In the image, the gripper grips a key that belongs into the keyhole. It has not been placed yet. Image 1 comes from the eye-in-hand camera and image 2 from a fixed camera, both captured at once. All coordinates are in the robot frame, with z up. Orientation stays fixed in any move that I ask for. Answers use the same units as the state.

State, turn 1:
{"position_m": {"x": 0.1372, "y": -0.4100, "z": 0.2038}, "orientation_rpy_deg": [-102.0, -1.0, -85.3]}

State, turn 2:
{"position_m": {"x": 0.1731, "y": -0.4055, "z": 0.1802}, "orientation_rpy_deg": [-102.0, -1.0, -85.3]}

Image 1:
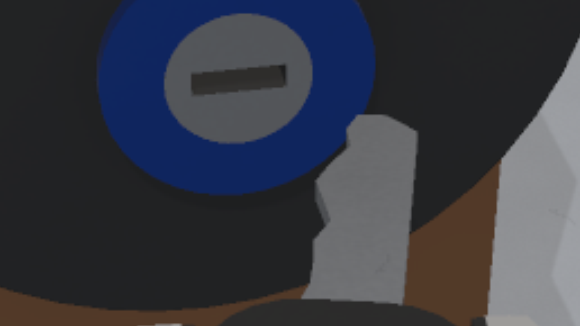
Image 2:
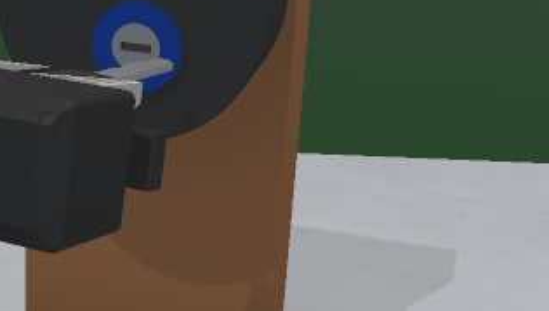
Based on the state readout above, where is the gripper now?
{"x": 0.1731, "y": -0.4055, "z": 0.1802}
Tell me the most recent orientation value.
[-102.0, -1.0, -85.3]
